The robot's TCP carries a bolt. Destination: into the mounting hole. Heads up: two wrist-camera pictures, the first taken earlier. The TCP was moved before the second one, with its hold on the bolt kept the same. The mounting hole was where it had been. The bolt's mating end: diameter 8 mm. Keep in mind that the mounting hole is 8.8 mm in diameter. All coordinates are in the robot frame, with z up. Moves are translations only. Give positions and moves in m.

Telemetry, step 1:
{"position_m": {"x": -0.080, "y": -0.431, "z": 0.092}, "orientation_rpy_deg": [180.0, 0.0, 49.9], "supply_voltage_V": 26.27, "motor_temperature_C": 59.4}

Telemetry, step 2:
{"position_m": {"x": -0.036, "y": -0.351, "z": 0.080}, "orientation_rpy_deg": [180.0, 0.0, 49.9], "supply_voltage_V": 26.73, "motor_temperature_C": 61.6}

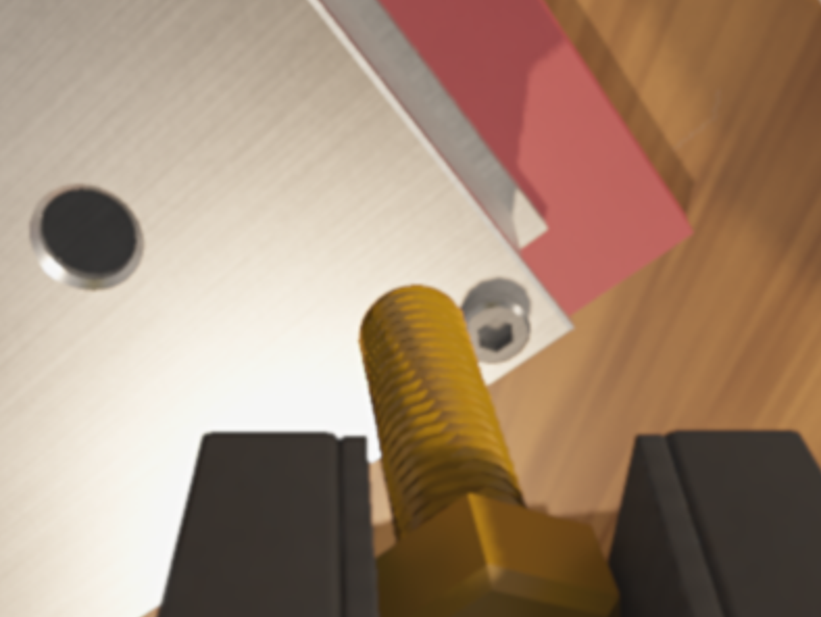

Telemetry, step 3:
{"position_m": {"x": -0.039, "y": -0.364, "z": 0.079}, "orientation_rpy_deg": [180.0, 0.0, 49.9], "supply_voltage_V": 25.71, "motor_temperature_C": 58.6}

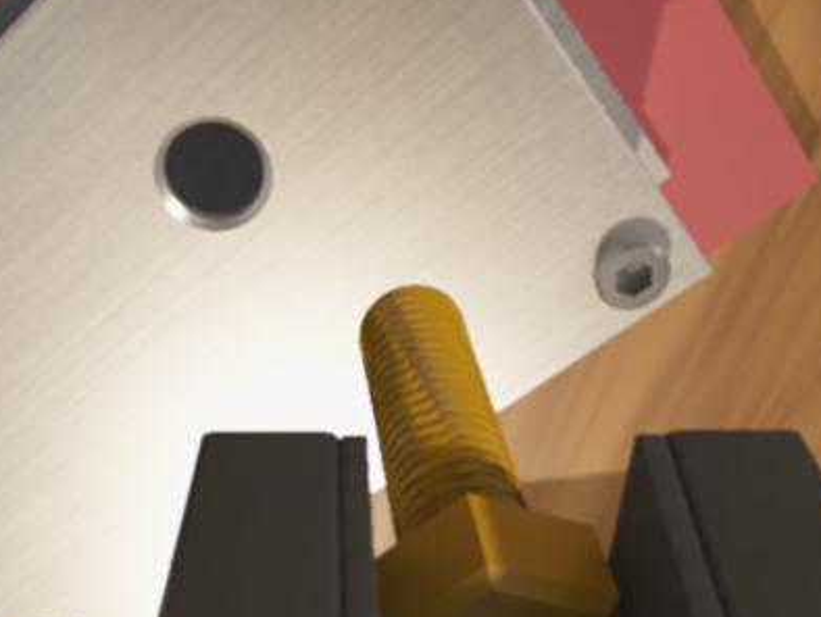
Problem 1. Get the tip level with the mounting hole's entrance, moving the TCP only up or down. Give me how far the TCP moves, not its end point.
{"x": 0.000, "y": 0.000, "z": -0.025}
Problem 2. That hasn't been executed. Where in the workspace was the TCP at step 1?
{"x": -0.080, "y": -0.431, "z": 0.092}
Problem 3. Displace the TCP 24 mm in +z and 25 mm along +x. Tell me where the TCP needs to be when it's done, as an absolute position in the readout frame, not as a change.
{"x": -0.014, "y": -0.364, "z": 0.103}
